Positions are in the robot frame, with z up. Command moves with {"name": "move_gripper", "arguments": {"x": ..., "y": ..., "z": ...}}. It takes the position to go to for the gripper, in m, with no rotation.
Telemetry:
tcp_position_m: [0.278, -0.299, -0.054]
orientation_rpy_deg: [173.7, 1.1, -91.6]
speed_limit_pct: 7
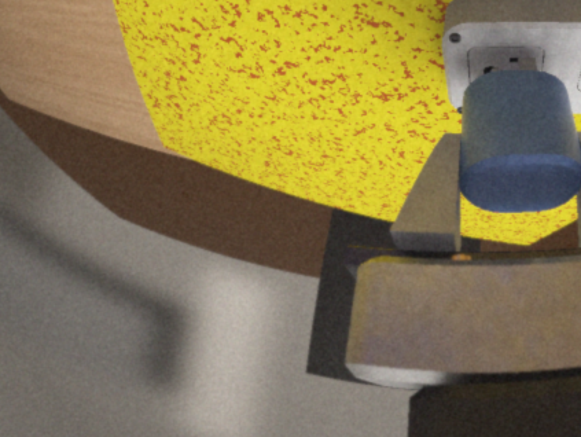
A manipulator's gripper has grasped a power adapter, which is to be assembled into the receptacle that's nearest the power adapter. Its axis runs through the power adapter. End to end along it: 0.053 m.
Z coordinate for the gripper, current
-0.054
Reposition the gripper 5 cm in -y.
{"name": "move_gripper", "arguments": {"x": 0.278, "y": -0.349, "z": -0.054}}
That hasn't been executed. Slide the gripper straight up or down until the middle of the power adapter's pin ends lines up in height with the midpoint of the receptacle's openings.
{"name": "move_gripper", "arguments": {"x": 0.278, "y": -0.299, "z": -0.057}}
